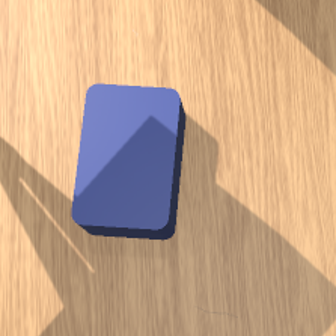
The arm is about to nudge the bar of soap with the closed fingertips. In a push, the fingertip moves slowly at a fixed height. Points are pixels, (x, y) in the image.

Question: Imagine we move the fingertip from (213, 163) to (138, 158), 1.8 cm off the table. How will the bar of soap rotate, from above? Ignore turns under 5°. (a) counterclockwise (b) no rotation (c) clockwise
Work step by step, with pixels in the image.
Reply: In the image, it goes mostly left.
The center of mass is at (131, 163). Projected to the push's height, it's at (129, 159).
The push's line passes through the center of mass.
Pushing left, through the center of mass, slides it with almost no turn.
Answer: b
